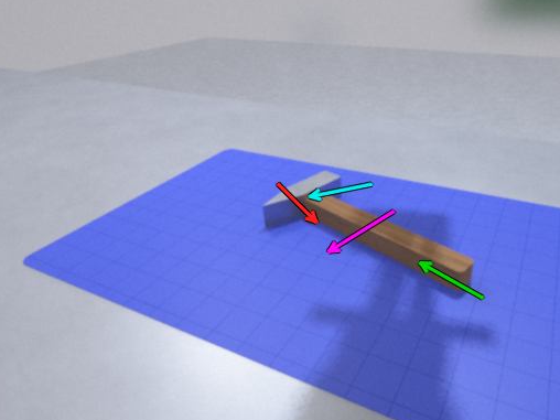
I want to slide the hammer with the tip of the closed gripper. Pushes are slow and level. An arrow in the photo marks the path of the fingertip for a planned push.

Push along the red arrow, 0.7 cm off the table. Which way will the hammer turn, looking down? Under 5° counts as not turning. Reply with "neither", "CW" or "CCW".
CCW
